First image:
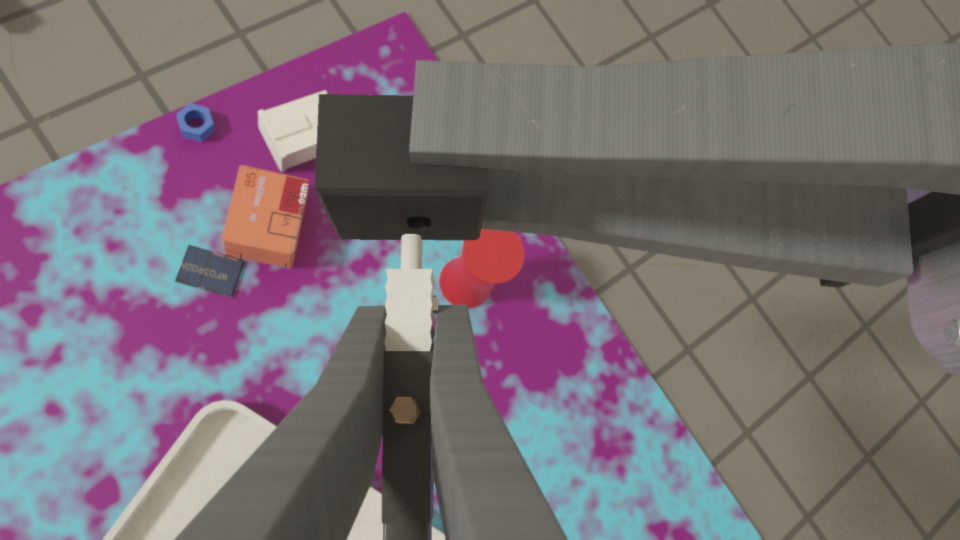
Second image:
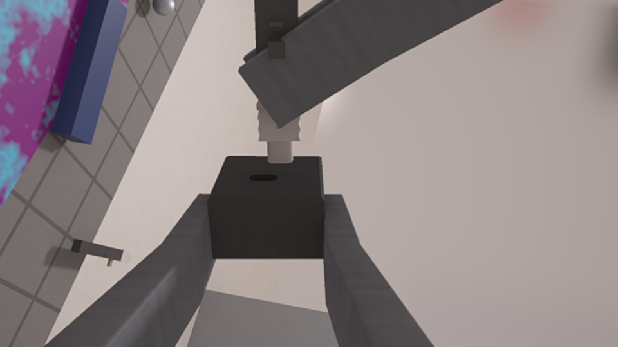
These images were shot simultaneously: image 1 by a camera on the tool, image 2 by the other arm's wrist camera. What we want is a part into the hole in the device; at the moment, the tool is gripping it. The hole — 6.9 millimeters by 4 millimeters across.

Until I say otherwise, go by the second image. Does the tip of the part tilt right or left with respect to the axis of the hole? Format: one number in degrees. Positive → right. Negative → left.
0

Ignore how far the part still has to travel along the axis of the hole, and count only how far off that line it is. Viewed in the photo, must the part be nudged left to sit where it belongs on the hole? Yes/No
Yes

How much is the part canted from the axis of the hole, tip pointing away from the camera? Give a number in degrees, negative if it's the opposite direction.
0

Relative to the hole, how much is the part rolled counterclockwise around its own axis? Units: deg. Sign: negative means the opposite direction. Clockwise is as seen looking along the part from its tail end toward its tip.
2

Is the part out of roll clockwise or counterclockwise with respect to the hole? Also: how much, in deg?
2 degrees counterclockwise

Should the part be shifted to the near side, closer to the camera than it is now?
Yes
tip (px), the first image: [412, 238]
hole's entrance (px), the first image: [419, 222]
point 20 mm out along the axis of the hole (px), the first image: [417, 340]
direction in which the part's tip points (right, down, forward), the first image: [-0.01, -0.98, 0.22]
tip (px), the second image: [280, 160]
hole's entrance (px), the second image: [263, 177]
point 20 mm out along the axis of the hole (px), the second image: [260, 95]
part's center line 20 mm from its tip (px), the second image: [278, 77]
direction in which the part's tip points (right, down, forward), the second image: [0.00, 0.91, 0.41]
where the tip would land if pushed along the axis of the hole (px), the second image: [280, 176]
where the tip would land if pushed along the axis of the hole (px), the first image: [412, 215]
